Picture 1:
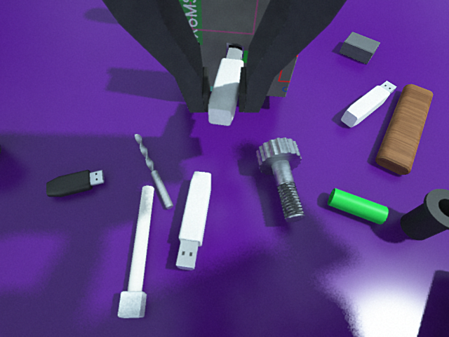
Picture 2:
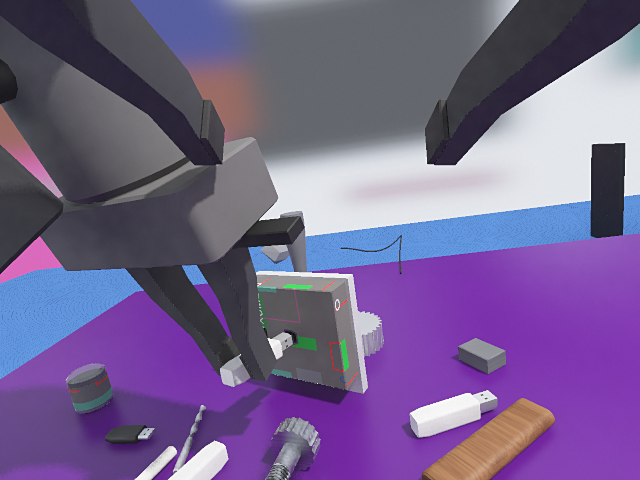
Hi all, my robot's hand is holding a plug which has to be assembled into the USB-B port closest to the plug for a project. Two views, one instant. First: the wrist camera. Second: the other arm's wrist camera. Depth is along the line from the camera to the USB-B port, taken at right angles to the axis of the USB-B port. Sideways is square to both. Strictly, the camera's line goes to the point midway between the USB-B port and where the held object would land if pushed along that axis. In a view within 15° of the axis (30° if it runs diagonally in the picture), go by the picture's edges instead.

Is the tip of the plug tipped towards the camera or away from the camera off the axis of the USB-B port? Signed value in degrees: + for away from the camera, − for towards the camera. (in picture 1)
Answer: 3

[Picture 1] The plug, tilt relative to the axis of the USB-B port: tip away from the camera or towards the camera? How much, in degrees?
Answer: 3° away

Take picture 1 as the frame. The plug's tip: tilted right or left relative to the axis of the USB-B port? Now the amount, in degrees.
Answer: 5° right

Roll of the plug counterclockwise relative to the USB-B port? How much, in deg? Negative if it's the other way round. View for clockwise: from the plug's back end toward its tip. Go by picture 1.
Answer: 2
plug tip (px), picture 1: (235, 54)
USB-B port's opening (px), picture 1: (235, 52)
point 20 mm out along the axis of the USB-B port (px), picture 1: (232, 75)
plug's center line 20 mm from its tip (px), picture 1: (229, 77)
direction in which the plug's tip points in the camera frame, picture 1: [0.17, -0.80, 0.57]
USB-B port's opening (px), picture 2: (291, 337)
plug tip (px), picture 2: (288, 338)
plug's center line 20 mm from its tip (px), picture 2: (265, 353)
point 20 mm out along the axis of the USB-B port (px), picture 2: (272, 353)
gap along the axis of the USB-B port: 4.0 mm
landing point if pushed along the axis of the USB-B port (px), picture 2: (291, 335)
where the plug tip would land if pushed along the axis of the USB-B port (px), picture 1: (235, 50)

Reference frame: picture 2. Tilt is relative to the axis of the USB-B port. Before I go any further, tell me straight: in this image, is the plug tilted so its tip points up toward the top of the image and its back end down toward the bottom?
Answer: No
